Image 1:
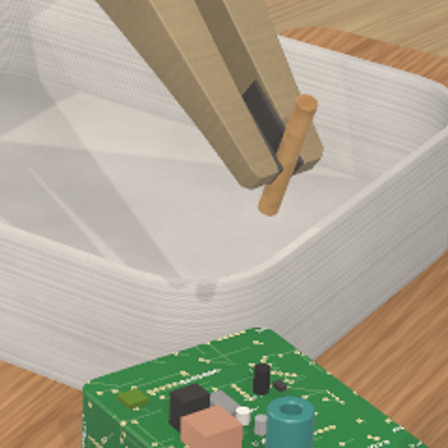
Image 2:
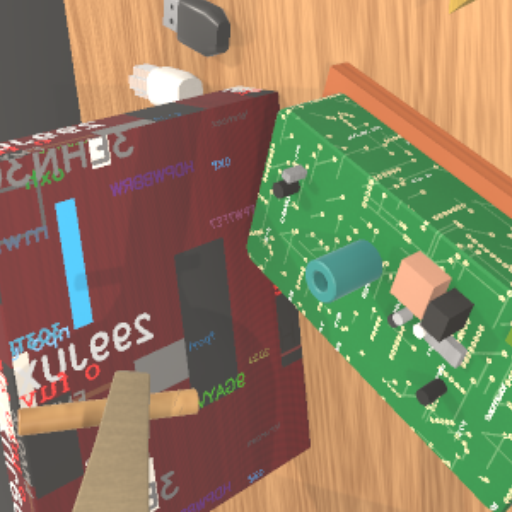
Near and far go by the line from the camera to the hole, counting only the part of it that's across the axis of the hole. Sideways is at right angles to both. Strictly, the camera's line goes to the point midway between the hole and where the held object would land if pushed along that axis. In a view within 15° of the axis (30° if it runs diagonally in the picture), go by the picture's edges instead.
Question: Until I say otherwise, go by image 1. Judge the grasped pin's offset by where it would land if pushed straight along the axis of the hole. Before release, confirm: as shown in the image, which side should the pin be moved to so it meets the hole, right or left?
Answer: Right

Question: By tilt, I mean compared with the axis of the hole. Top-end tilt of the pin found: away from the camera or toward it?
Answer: The top end is tilted 18° toward the camera.

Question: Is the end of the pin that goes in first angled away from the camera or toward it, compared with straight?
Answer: away

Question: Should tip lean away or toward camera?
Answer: toward

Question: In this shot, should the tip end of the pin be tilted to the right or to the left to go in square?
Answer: It should be tilted to the right.

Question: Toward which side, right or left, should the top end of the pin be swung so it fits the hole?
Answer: left

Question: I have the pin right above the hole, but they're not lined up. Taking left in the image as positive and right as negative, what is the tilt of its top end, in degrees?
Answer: -12°

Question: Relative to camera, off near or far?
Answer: Far

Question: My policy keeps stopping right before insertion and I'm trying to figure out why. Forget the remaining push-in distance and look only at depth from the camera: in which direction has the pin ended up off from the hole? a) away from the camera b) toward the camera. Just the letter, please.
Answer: a

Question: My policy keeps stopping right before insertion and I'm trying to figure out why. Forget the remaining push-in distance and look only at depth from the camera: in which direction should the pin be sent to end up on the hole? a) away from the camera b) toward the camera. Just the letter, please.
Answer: b
